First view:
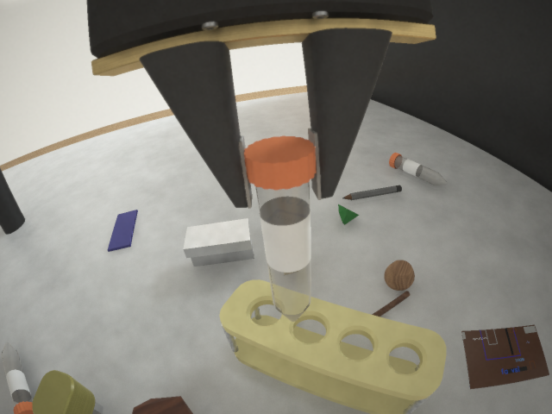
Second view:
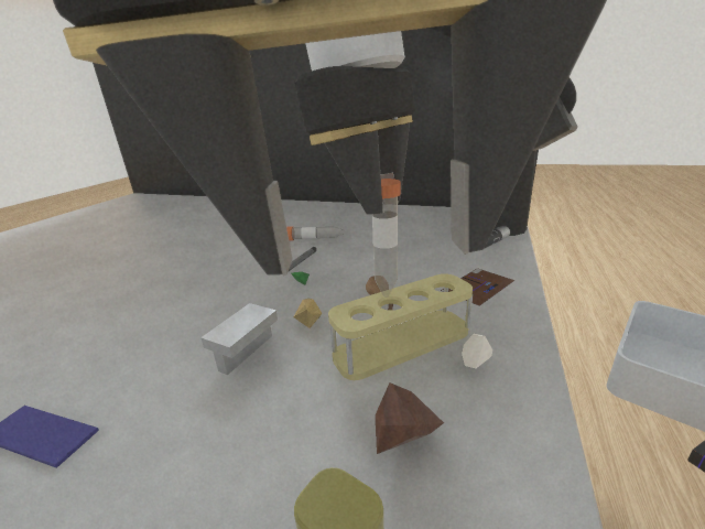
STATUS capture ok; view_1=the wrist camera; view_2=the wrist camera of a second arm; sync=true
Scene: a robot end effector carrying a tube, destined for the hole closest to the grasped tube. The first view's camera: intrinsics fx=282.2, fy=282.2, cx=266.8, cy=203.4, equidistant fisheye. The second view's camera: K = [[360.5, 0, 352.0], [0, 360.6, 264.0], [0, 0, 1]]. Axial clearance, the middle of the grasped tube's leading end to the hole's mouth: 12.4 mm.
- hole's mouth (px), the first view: [309, 327]
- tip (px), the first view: [293, 318]
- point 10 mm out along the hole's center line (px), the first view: [309, 318]
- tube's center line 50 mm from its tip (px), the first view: [288, 257]
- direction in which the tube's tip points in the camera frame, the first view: [0.11, 0.83, 0.54]
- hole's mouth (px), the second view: [391, 303]
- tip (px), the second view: [386, 296]
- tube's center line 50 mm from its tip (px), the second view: [385, 244]
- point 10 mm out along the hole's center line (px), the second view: [391, 293]
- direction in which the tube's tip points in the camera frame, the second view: [0.05, 0.90, 0.43]
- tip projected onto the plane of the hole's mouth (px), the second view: [386, 307]
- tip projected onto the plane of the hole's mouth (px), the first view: [294, 329]

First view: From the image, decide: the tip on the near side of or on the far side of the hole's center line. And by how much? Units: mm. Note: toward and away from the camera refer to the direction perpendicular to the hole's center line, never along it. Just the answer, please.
near side, 0.8 mm

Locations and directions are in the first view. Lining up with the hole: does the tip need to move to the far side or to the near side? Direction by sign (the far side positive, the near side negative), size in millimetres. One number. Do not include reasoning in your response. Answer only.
+0.8

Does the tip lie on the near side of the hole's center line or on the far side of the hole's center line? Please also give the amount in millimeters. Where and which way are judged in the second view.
near side, 8.5 mm

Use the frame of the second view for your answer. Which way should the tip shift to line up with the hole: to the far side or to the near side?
far side
